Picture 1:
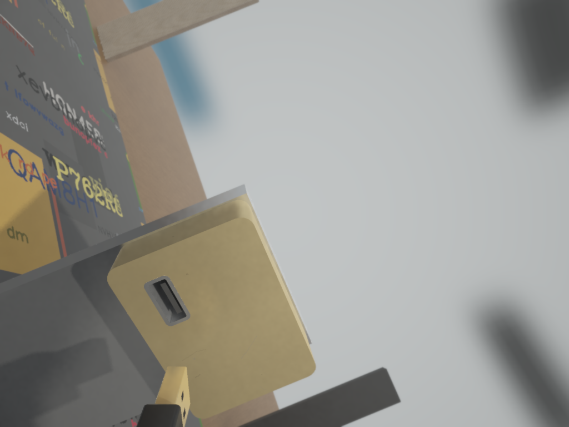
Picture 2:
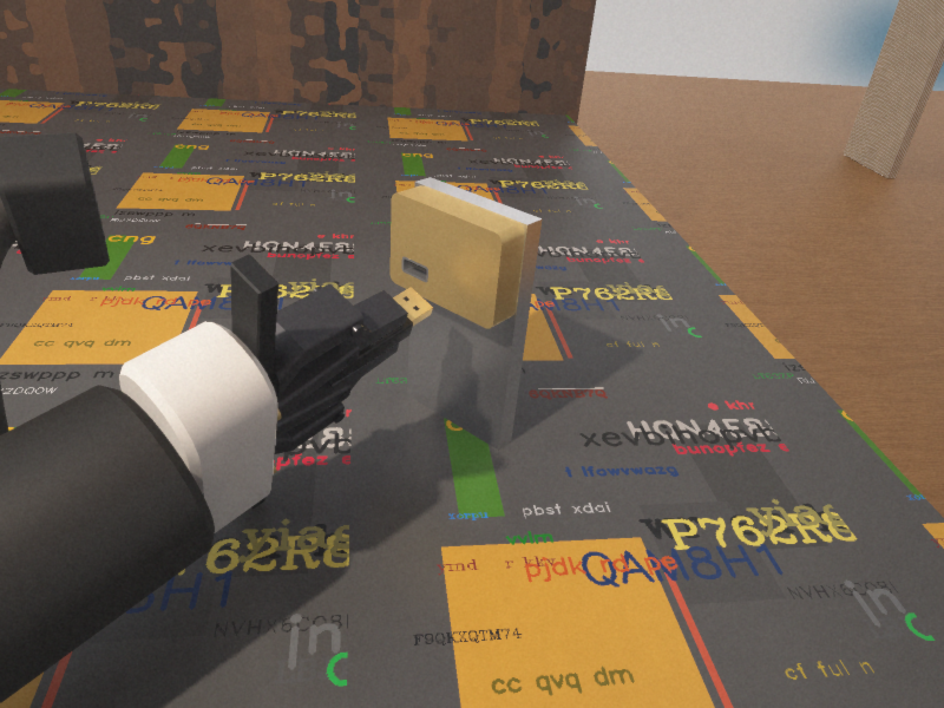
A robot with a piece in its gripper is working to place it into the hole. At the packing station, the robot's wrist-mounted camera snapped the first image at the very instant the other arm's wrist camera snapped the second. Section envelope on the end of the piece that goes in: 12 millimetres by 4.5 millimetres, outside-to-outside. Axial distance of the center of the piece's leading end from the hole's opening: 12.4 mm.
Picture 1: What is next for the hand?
Swing the piece's back end 8° to the right and 4° nearer to the camera, pivoting on its tip. Roll it 21° anticlockwise, as seen from its back end. Shift the piece 6 mm to the left and 15 mm nearer to the camera. Then slide it straight in.

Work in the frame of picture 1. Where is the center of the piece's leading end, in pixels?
(179, 385)

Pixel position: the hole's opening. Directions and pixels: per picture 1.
(167, 301)

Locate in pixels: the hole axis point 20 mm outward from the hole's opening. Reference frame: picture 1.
(156, 354)

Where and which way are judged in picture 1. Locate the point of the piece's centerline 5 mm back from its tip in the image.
(174, 402)

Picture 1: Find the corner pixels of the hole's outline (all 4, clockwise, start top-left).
(147, 285), (165, 278), (187, 316), (169, 323)

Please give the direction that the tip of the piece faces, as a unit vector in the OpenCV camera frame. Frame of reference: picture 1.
[-0.01, -0.39, 0.92]

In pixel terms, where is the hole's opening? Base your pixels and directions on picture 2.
(414, 269)

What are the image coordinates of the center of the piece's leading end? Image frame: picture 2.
(421, 300)

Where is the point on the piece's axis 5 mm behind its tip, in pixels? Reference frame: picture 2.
(411, 306)

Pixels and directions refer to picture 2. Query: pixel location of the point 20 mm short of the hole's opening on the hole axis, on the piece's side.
(377, 284)

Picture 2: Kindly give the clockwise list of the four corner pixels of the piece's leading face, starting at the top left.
(411, 286), (433, 307), (431, 314), (408, 294)

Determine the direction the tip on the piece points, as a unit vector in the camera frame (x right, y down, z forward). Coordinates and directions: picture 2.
[0.66, -0.48, 0.57]

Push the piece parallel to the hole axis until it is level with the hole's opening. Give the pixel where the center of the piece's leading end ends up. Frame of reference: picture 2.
(443, 290)

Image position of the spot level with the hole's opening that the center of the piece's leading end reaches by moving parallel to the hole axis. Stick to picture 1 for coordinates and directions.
(183, 350)
